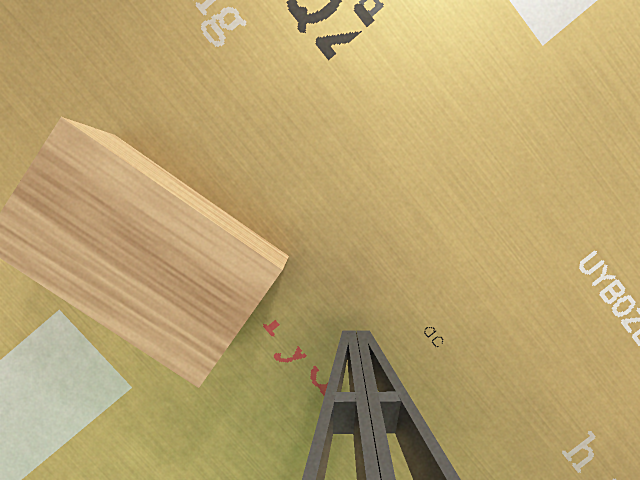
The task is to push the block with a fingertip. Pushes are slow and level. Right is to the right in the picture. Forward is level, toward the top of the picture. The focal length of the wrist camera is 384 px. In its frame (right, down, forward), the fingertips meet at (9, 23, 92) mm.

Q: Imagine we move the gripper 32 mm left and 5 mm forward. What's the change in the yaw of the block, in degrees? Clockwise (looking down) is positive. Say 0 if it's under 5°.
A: 9
